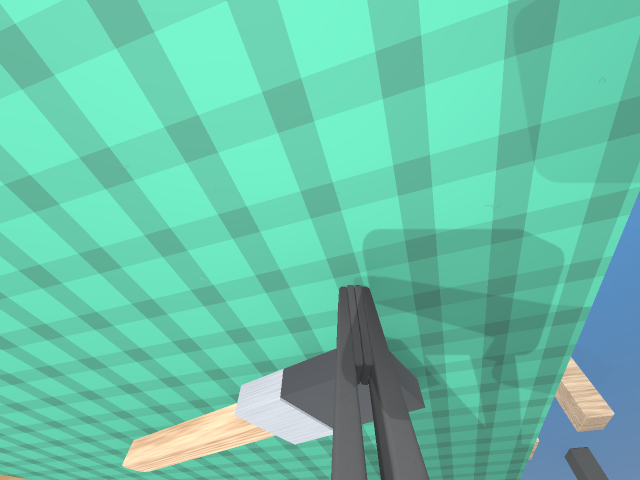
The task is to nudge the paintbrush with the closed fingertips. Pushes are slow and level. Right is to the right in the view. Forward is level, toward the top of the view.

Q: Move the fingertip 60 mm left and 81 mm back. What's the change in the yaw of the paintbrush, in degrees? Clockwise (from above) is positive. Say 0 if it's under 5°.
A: 0

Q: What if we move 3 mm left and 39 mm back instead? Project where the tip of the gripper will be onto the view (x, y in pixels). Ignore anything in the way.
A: [338, 361]
